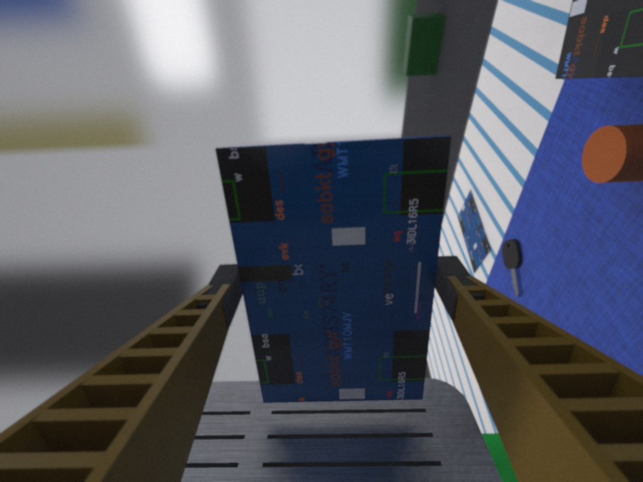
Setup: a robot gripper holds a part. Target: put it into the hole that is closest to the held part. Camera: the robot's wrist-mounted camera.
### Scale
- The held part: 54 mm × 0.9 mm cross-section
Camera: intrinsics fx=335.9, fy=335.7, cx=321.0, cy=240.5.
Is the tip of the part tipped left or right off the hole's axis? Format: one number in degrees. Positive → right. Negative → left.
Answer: 0
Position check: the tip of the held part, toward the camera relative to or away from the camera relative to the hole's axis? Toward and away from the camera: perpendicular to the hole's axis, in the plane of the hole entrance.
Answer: Toward
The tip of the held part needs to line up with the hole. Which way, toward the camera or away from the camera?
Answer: Away
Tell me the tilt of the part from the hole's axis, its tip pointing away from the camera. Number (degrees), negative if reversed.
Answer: 0
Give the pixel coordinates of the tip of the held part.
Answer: (342, 400)
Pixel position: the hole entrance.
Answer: (348, 411)
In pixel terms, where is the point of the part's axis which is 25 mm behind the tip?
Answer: (339, 344)
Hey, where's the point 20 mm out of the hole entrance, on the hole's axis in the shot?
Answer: (347, 370)
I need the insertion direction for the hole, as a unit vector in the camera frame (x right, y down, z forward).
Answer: [0.05, 0.90, 0.44]
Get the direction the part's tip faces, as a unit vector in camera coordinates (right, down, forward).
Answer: [0.06, 0.90, 0.44]
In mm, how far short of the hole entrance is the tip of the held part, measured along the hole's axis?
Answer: 7 mm
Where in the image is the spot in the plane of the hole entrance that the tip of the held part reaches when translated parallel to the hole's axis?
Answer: (342, 414)
